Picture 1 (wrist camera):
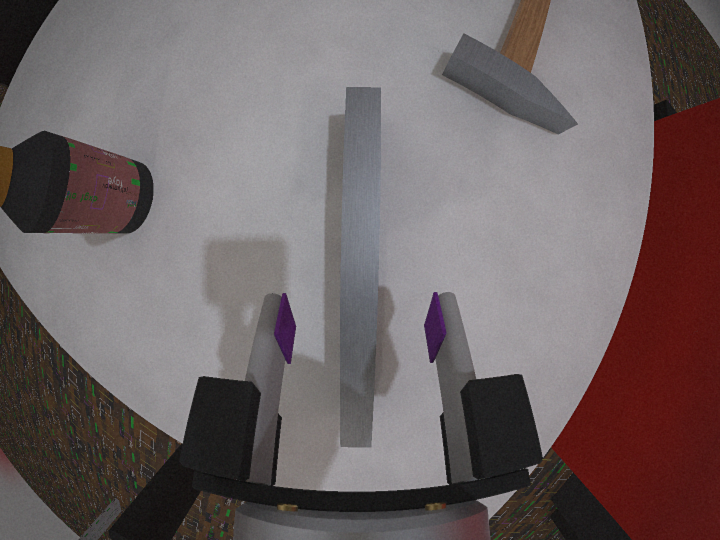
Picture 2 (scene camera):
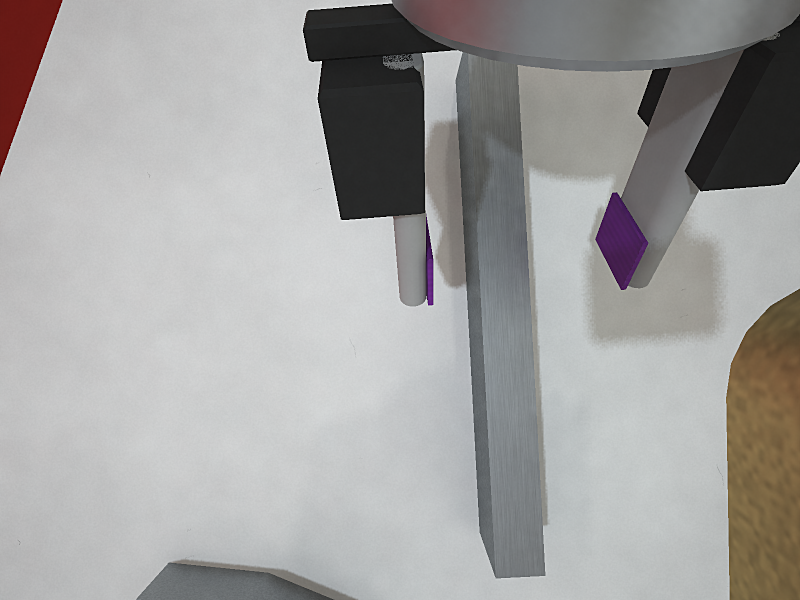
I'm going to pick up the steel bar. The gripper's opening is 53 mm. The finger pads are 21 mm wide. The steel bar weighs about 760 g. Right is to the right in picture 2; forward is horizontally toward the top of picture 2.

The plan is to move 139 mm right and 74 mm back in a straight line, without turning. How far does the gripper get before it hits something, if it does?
About 117 mm
